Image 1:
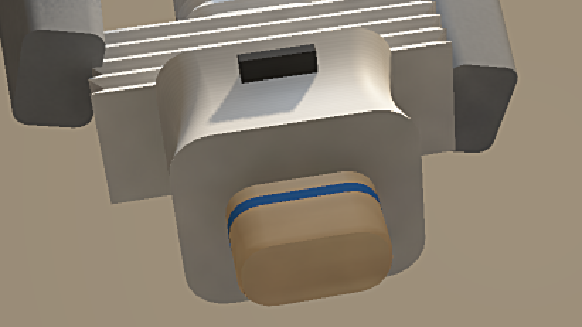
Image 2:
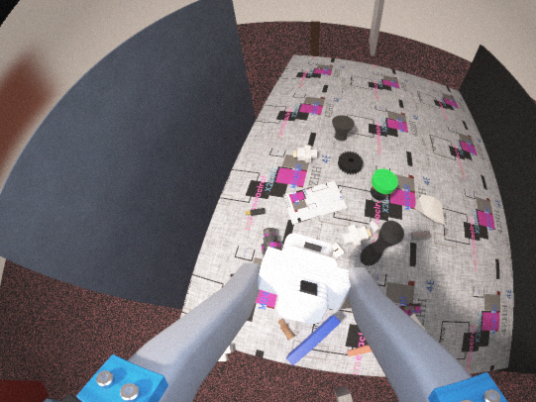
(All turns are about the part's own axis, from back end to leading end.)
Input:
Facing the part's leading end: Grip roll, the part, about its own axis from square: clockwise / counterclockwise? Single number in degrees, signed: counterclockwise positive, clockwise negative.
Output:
16
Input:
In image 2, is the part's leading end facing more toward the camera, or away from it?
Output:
away
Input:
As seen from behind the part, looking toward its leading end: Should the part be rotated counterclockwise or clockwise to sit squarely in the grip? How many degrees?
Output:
counterclockwise, 16°
